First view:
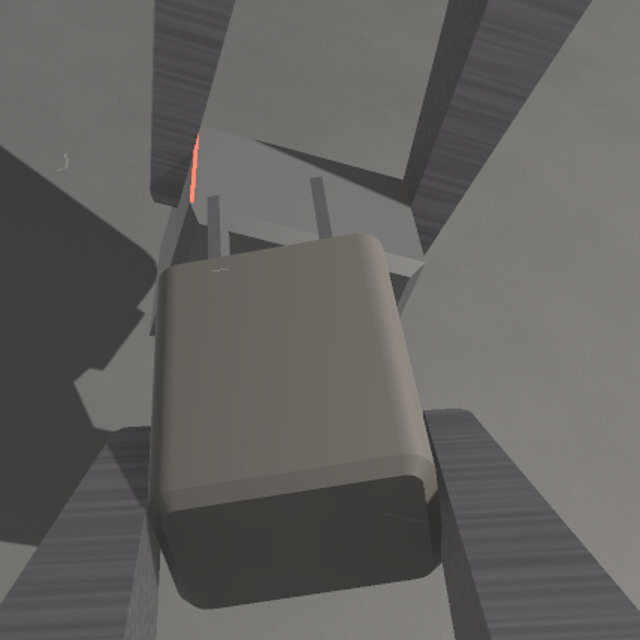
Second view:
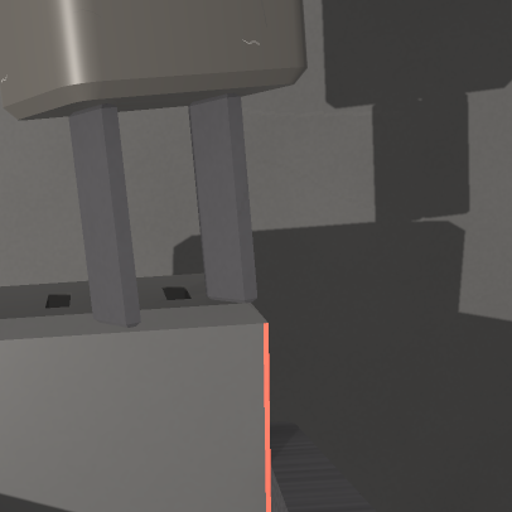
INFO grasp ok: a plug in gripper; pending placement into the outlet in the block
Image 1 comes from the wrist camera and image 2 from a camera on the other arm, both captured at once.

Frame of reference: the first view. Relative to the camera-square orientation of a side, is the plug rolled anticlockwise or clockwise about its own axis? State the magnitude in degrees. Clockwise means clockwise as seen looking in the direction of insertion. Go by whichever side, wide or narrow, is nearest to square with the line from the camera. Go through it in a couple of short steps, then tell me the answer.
Across its leading end, its midline runs from (212, 216) to (325, 196)
Square to the camera, that would run from (211, 212) to (325, 200)
So it's rolled about 5° anticlockwise
=> 5° anticlockwise

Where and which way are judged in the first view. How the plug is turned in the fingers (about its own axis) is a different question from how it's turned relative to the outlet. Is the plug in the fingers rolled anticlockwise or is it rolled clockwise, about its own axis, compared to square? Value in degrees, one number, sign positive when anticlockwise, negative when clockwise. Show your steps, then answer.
Across its leading end, its midline runs from (212, 216) to (325, 196)
Square in the fingers, that would run from (211, 210) to (325, 201)
So it's rolled about 7° anticlockwise
=> 7

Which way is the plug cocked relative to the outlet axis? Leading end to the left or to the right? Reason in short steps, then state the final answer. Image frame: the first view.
Leading end at (268, 206)
50 mm back along its center line: (299, 524)
If it were straight, that would be at (280, 494)
The difference has a component of 17.3 px to the right
At about 11.68 px/mm, that's 17.3 / 11.68 = 1.5 mm
Its back end leans asin(1.5 / 50) = 2° that way, so its leading end points to the left
=> left

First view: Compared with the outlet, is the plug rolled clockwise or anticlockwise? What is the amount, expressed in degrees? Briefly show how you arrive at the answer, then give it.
Across its leading end, its midline runs from (212, 216) to (325, 196)
Matched to the outlet, that would run from (213, 193) to (322, 218)
So it's rolled about 27° anticlockwise
=> 27° anticlockwise

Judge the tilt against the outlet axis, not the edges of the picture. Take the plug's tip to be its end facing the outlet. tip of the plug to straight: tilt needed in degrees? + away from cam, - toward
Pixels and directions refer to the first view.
+5°

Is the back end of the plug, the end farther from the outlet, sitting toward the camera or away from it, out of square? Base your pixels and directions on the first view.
Away from it

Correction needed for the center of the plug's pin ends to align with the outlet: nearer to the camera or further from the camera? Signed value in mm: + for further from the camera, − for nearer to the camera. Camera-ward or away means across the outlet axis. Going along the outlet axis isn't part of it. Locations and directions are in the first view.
13.7

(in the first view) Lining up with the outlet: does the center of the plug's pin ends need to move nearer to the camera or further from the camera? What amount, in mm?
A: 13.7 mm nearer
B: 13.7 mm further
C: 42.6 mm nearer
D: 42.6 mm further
B

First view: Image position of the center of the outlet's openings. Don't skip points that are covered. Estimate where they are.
(277, 294)

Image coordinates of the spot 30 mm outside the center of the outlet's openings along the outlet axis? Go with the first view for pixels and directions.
(285, 448)

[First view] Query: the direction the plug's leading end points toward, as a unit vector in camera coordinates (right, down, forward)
[-0.05, -0.64, 0.77]

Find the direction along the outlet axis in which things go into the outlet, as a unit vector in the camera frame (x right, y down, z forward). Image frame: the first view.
[-0.01, -0.58, 0.82]

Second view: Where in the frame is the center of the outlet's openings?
(117, 296)

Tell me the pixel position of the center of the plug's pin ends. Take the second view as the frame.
(176, 312)

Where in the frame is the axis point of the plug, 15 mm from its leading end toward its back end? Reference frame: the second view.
(159, 148)

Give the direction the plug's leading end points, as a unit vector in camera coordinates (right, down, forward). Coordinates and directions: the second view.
[0.12, 0.97, 0.20]

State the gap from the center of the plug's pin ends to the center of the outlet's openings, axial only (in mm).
0.7

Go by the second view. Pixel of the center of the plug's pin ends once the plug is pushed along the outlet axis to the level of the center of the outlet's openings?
(176, 319)

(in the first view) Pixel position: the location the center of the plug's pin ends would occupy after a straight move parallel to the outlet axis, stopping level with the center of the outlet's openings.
(268, 203)

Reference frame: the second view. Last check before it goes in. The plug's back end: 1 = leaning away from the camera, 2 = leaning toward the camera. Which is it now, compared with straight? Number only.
1

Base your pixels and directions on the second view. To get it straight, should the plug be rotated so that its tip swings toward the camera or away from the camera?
Away from the camera

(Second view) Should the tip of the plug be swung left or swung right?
It should be swung left.

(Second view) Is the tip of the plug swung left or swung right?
It's swung right.
